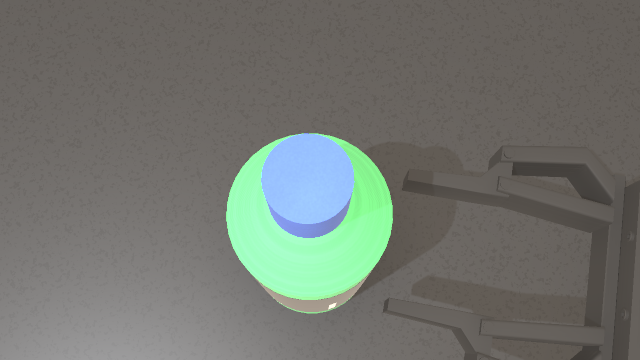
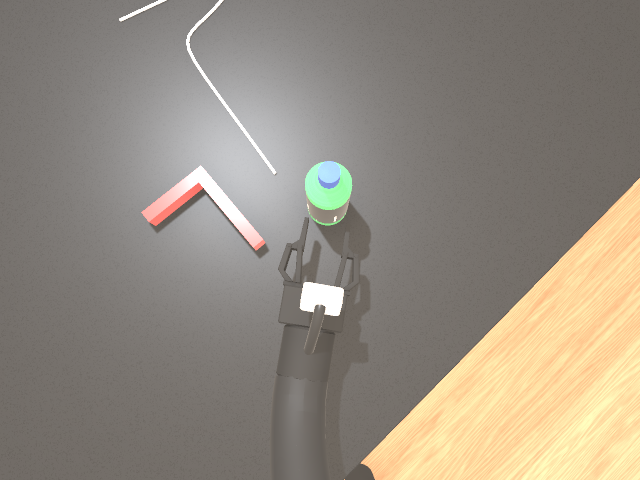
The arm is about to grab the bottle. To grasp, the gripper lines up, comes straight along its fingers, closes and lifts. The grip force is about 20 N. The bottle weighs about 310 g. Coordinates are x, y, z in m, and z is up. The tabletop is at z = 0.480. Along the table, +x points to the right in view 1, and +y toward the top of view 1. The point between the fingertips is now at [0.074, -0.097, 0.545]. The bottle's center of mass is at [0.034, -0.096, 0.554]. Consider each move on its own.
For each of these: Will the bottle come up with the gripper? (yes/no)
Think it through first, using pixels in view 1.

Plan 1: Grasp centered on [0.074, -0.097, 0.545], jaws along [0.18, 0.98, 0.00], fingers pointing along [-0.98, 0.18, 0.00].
Open fingertips: [386, 299] and [404, 185]
Their height above the table: 0.065 m
Way in: clear.
Between the pads: nothing. They close 0.008 m short of it.
Answer: no

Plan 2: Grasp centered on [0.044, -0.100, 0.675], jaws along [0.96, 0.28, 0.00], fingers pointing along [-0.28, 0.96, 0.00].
Open fingertips: [246, 204] and [434, 151]
Their height above the table: 0.195 m
Way in: clear.
Between the pads: nothing. They close 0.005 m to the side of it.
Answer: no
